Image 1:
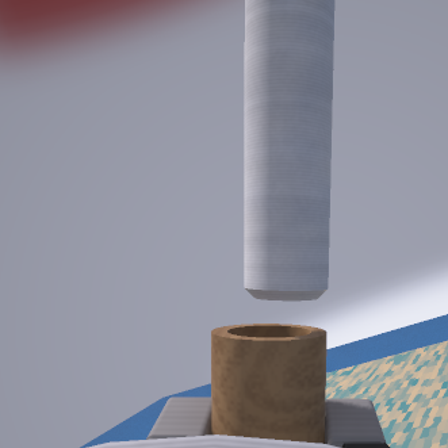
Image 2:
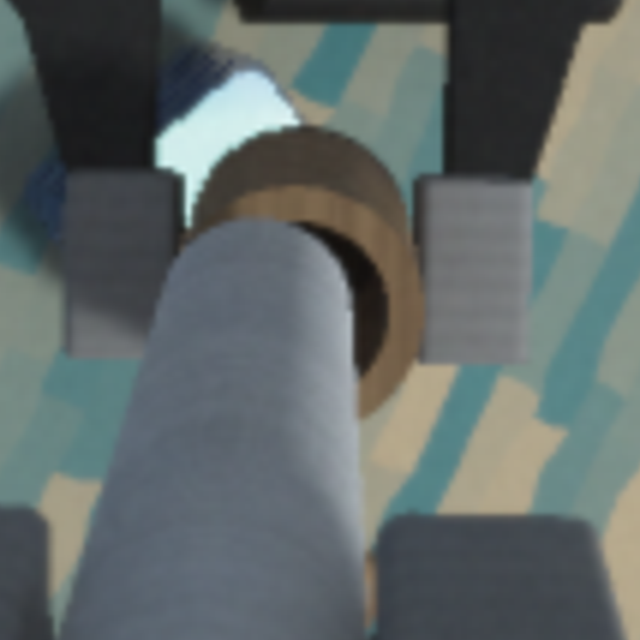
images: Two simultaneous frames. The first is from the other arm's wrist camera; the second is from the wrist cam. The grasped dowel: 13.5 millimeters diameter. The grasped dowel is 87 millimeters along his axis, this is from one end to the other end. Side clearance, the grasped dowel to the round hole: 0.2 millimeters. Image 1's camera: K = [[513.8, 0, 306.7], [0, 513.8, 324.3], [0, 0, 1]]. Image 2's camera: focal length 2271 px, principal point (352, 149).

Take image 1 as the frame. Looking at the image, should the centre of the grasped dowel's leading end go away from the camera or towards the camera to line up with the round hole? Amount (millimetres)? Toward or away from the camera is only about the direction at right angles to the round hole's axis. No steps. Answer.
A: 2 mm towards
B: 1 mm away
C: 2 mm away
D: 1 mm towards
C

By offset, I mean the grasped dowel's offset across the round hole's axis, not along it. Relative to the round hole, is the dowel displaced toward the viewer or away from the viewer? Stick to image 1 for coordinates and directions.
Toward the viewer

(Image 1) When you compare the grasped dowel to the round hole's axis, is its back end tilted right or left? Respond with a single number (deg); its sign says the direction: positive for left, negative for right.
0

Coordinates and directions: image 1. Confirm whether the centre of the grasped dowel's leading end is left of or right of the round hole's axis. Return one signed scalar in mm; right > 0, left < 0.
+3

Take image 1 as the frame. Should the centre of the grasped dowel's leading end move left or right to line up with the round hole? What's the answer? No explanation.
left
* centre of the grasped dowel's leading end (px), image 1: (286, 298)
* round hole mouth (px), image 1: (269, 331)
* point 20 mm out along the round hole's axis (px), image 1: (270, 208)
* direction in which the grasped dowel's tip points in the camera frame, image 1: [-0.02, 0.99, 0.13]
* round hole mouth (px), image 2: (295, 313)
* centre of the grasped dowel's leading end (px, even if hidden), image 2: (256, 305)
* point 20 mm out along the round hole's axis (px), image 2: (292, 385)
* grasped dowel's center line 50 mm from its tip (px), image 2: (228, 540)
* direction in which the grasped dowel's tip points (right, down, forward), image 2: [-0.01, -0.17, 0.99]
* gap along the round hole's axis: 6 mm
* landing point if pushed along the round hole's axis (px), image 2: (258, 287)
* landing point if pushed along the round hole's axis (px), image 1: (285, 333)

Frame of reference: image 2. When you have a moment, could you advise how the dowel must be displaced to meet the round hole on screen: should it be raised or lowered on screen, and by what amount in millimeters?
Lowered, 2 mm

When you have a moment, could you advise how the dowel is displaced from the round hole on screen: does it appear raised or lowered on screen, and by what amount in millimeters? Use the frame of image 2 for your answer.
Raised, 2 mm
